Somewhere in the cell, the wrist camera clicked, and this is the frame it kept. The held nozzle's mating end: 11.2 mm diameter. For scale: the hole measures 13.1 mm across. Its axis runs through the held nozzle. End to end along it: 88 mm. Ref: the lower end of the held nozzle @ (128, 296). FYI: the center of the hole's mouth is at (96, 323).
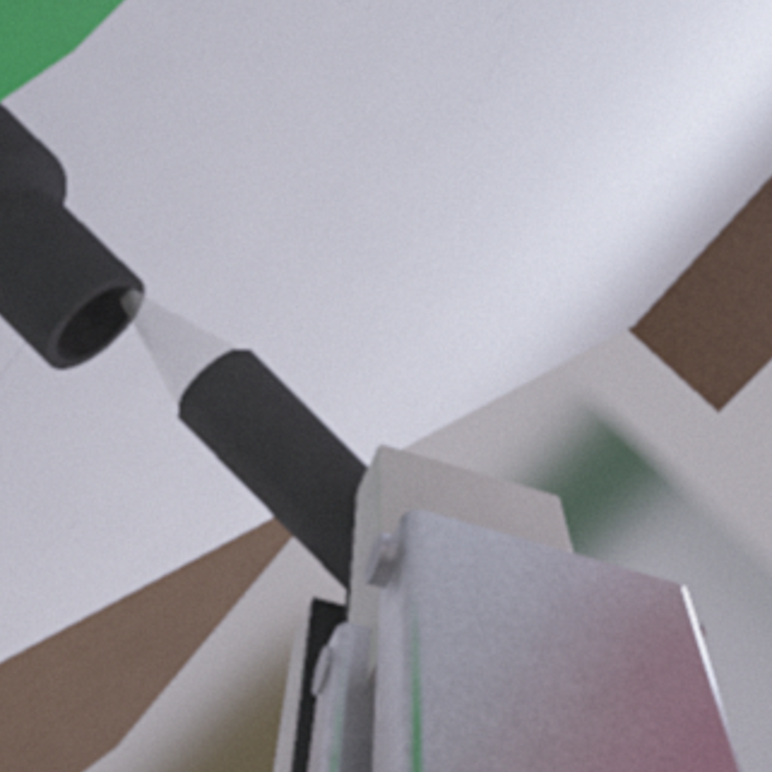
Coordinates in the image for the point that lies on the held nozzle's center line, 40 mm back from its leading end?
(341, 512)

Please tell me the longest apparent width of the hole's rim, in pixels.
99 px

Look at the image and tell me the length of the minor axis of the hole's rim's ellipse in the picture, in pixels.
43 px

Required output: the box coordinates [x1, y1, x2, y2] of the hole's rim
[56, 285, 135, 360]

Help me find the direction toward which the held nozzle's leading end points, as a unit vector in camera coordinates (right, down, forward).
[-0.70, -0.70, 0.09]

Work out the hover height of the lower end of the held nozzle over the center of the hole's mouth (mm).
1.4 mm

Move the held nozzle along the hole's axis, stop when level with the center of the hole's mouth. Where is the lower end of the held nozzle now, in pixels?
(121, 289)

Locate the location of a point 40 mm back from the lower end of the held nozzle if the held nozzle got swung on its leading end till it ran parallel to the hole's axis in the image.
(345, 507)

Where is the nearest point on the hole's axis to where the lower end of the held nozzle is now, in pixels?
(104, 330)

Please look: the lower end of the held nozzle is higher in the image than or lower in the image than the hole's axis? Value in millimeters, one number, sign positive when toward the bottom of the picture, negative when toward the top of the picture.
-5.5

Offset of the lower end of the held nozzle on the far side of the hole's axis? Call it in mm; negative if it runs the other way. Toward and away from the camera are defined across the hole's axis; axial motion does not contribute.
-2.4

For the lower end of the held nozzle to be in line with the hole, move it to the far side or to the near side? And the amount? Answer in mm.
far side, 2.4 mm

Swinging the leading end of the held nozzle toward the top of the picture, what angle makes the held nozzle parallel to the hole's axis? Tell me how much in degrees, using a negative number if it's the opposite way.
-1.1
